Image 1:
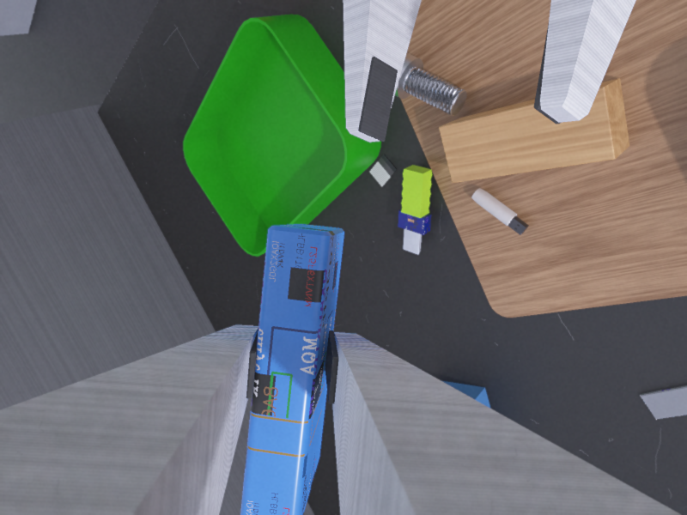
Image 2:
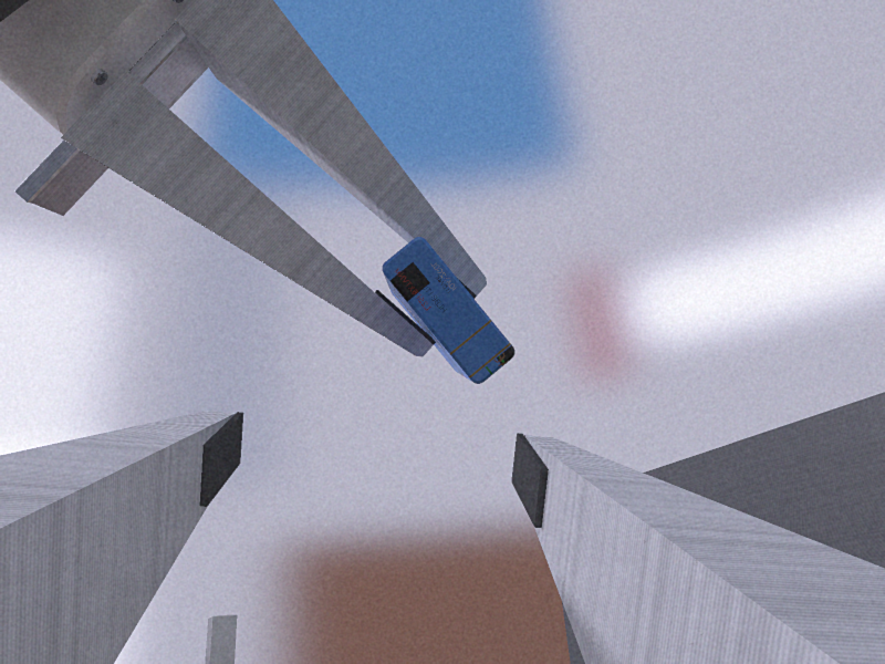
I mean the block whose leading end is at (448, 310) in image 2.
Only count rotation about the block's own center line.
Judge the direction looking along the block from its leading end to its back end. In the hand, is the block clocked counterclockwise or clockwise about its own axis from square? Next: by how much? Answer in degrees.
9° clockwise

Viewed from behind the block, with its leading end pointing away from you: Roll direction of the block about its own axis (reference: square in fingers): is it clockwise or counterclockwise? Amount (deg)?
9° counterclockwise
